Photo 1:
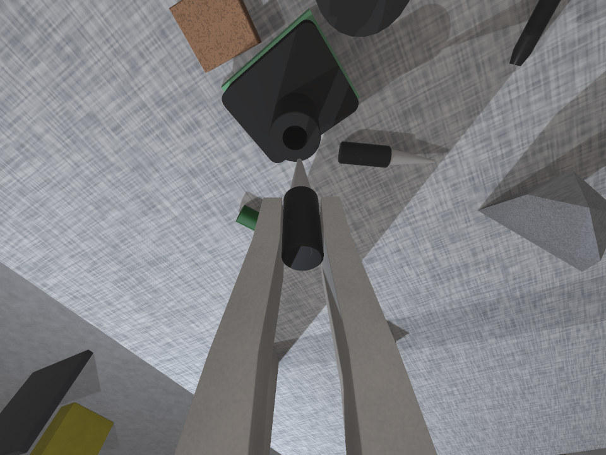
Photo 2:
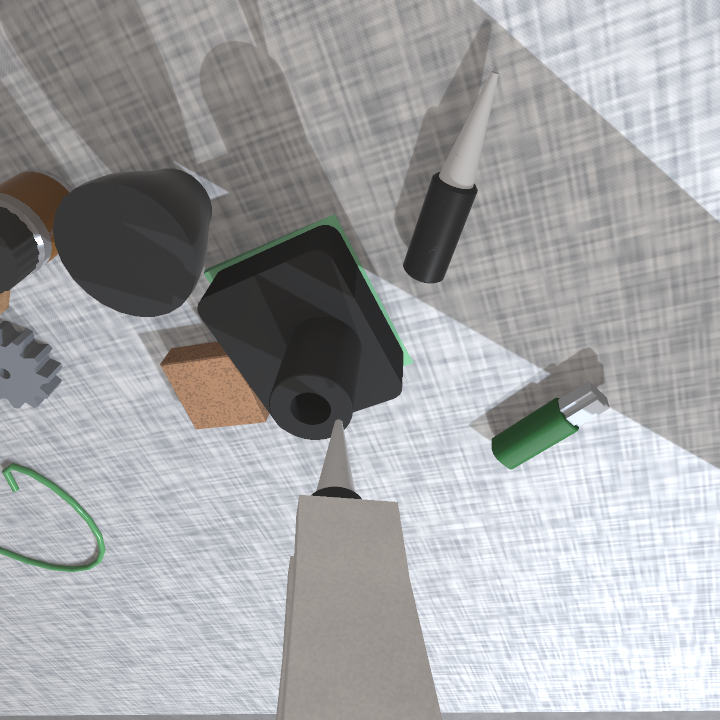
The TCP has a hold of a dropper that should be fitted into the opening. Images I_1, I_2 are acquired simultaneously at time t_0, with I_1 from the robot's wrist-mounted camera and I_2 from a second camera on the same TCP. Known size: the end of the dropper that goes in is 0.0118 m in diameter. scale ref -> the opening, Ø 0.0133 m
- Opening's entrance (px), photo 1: (295, 138)
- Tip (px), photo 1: (299, 160)
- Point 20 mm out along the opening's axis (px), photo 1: (294, 154)
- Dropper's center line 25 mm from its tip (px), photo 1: (300, 188)
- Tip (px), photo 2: (338, 422)
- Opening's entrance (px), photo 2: (310, 409)
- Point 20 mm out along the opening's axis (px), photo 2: (300, 451)
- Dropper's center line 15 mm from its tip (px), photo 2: (337, 456)
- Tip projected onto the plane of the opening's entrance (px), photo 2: (340, 409)
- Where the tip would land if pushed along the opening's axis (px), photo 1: (299, 155)

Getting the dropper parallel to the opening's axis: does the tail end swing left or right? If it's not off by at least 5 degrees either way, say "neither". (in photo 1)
neither

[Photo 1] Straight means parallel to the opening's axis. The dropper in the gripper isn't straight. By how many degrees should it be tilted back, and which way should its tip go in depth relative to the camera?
5°, tip away from the camera

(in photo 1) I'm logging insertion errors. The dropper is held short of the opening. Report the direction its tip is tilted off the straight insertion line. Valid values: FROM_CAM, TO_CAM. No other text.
TO_CAM

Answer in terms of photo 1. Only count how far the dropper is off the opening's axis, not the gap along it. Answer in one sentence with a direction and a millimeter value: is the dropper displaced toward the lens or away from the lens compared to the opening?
It is displaced 10 mm away from the lens.

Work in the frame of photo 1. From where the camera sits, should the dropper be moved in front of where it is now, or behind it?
in front

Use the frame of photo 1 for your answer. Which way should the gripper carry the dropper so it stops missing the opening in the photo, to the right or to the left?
It should carry it to the left.

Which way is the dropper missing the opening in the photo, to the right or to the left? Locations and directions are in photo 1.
It's missing it to the right.

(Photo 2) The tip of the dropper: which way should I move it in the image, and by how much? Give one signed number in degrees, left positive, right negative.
-5°

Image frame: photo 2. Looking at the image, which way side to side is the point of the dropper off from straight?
Left
